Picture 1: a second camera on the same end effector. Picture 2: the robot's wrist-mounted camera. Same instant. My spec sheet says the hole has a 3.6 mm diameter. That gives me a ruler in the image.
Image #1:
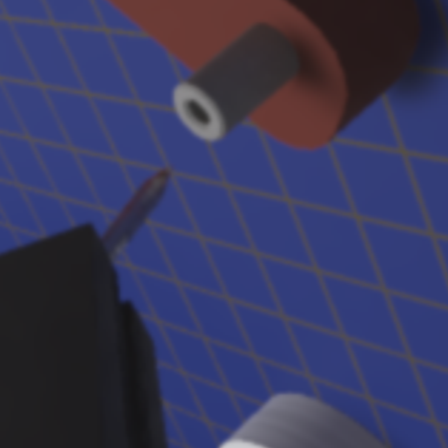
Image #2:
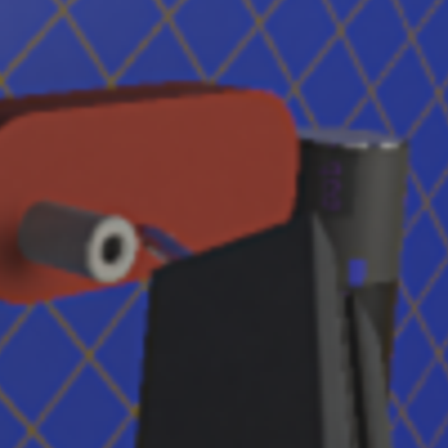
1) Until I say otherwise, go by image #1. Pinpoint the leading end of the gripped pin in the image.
(170, 166)
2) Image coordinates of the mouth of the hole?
(197, 114)
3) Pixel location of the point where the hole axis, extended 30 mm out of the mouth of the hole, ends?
(16, 265)
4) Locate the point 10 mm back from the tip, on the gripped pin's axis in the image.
(130, 219)
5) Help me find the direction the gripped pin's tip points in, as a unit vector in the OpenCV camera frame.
[0.51, -0.66, 0.55]
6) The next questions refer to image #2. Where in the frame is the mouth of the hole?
(113, 250)
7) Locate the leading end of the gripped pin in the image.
(134, 224)
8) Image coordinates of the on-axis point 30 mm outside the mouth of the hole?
(296, 300)
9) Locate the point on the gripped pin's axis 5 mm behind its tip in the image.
(155, 239)
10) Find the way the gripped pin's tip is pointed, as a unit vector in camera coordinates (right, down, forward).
[-0.56, -0.38, 0.74]
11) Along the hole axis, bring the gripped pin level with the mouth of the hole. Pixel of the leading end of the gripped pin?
(105, 217)
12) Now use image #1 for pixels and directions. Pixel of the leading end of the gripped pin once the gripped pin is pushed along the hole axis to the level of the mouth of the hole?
(200, 141)
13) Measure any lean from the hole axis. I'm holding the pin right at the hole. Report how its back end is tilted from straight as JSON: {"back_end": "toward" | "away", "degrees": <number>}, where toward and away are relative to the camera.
{"back_end": "toward", "degrees": 13.2}
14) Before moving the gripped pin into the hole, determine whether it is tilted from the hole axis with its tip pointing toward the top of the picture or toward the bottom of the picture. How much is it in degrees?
9.4 degrees up
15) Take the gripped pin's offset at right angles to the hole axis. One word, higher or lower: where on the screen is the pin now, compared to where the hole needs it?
lower
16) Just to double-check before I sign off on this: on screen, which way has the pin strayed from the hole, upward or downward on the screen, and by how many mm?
Downward, 2.8 mm
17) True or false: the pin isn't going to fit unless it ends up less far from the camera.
True
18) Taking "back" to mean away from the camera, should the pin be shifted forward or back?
forward
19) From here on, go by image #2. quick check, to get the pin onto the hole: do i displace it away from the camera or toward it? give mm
away from the camera, 2.8 mm
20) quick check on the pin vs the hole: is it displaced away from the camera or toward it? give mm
toward the camera, 2.8 mm
